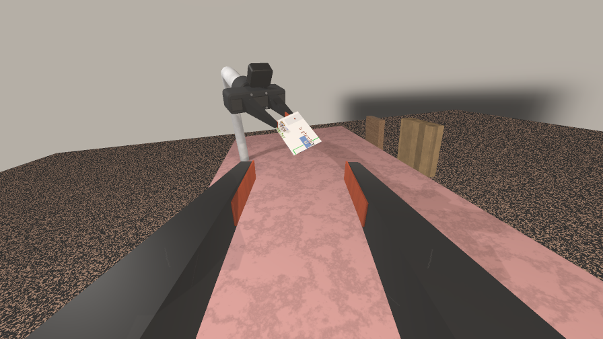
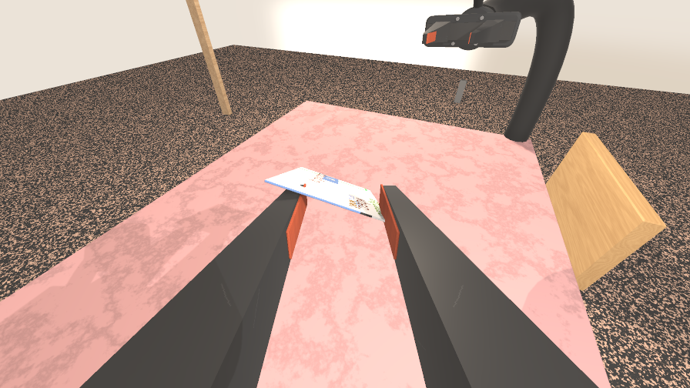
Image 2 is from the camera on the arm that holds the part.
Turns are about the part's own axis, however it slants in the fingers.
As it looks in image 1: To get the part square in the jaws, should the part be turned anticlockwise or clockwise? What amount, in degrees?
Clockwise, 19°

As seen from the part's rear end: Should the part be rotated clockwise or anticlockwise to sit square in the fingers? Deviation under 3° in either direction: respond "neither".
Anticlockwise

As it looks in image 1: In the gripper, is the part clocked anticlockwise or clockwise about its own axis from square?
Anticlockwise

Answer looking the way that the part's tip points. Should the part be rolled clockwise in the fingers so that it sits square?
No
